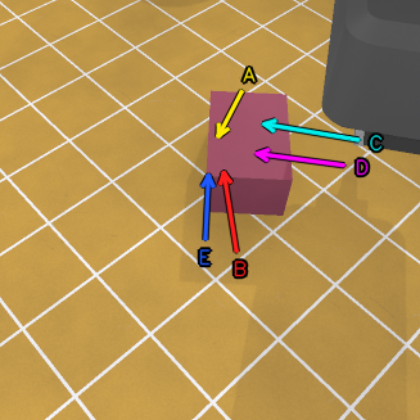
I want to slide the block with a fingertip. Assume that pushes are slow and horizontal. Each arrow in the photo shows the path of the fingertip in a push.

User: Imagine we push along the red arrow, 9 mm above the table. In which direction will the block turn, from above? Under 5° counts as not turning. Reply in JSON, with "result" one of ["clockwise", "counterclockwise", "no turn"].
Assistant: {"result": "clockwise"}
